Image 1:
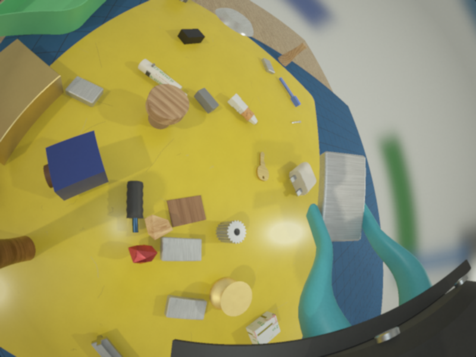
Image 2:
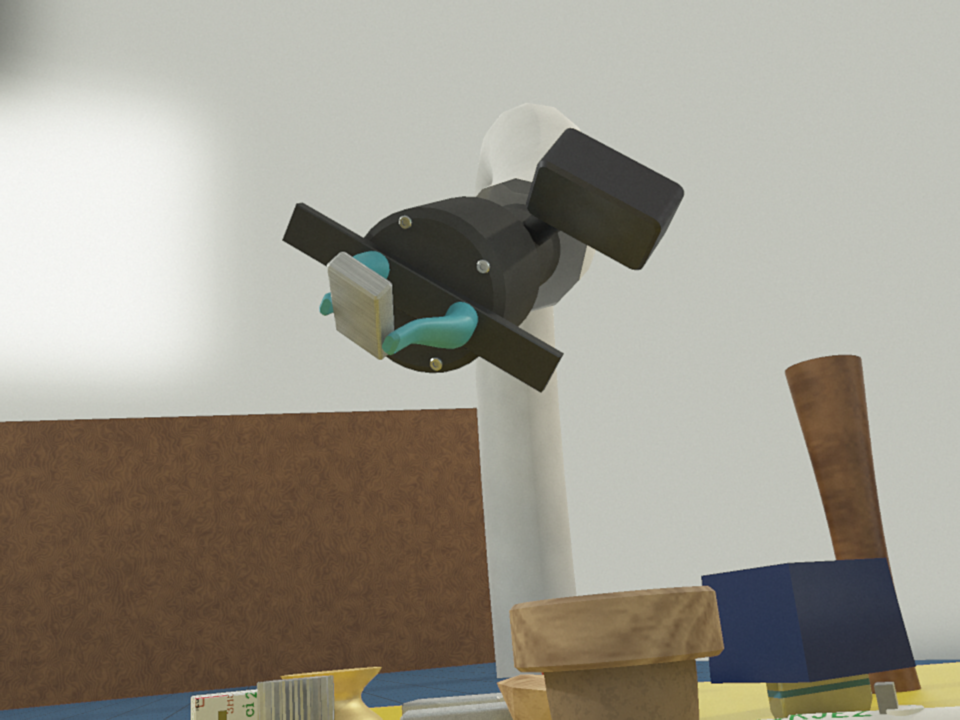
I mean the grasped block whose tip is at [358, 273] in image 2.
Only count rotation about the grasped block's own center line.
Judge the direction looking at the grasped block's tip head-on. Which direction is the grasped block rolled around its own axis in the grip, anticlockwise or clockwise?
Clockwise
